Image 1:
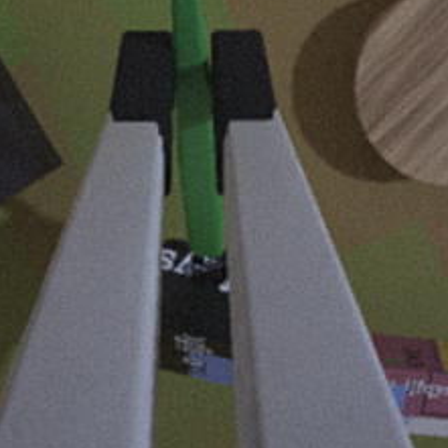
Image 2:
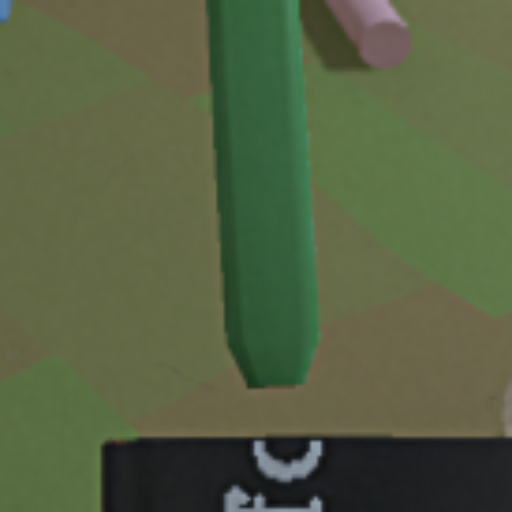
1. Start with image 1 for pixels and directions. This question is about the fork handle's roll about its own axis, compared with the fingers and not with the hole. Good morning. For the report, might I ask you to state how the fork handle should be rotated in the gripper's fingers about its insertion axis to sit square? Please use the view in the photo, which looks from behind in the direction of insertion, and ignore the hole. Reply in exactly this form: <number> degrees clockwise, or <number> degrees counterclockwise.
12.4 degrees counterclockwise
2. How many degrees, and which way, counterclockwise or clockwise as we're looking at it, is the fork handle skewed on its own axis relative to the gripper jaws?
12.4 degrees clockwise
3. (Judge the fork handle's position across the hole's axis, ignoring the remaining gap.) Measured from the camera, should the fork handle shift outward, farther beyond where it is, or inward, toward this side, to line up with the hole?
Inward
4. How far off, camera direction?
2 mm too far from the camera.
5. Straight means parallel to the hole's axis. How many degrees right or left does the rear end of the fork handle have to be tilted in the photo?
3.6° right.
